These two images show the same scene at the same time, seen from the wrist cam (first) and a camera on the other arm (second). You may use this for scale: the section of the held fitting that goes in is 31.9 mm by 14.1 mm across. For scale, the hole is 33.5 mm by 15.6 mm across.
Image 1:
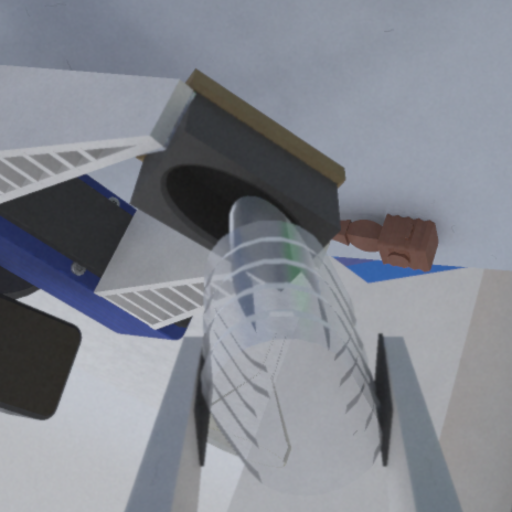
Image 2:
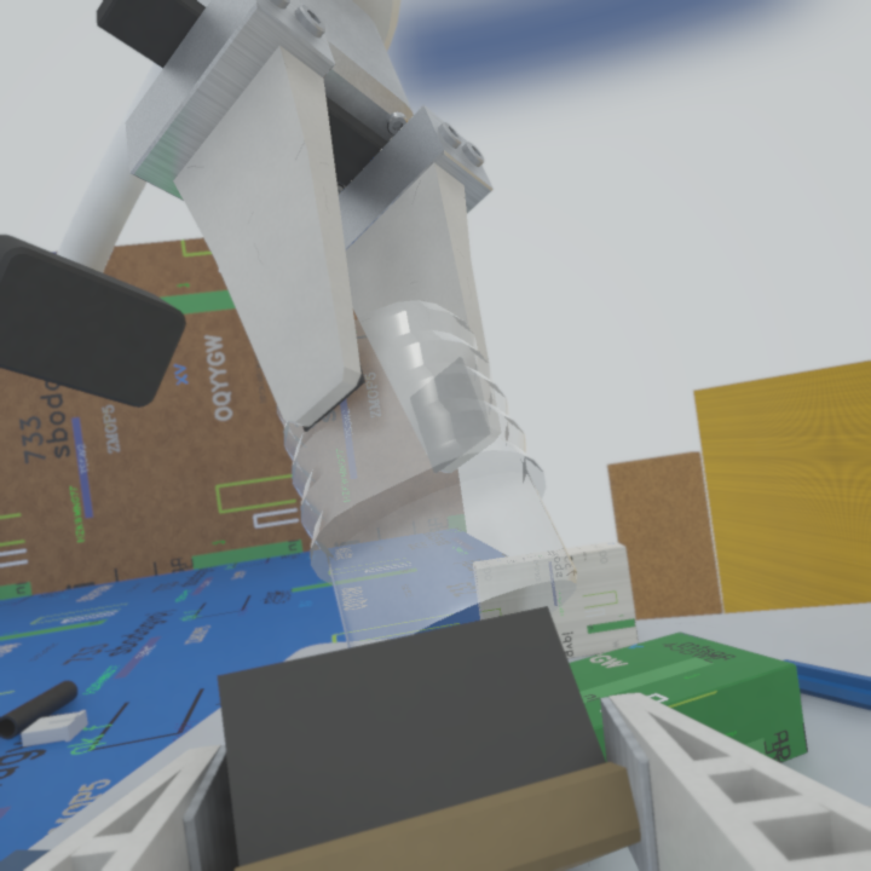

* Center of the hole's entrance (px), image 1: [236, 217]
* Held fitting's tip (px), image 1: [275, 254]
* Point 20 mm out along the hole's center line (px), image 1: [229, 276]
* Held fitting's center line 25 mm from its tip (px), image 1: [284, 321]
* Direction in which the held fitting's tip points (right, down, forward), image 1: [-0.09, -0.47, 0.88]
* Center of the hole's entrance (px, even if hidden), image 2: [382, 669]
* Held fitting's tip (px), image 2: [468, 633]
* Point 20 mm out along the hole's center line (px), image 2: [349, 529]
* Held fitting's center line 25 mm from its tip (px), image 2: [416, 486]
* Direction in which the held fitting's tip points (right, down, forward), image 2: [0.29, 0.71, -0.64]
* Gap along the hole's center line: 1.5 mm
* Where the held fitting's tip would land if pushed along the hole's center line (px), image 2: [471, 644]
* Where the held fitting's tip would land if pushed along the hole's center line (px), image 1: [275, 250]
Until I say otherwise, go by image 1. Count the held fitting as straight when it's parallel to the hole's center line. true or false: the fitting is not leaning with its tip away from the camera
false
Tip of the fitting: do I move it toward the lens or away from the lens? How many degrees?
Toward the lens, 7.0°
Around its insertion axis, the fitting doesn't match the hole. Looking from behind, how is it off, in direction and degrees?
Clockwise by 27.9°
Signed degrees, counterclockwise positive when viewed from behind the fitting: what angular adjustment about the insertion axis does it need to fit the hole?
+27.9
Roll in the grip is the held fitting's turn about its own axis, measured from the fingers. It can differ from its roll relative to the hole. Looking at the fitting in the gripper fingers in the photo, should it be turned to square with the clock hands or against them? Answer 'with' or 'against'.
with
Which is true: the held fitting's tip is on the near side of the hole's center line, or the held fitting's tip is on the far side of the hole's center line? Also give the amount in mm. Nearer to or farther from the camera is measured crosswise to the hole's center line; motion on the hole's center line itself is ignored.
7.8 mm to the far side
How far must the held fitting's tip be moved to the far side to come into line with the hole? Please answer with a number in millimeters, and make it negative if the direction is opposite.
-7.8
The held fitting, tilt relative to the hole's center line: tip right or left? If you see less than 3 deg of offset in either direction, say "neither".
Left
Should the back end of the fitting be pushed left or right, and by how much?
Left, 4.6°
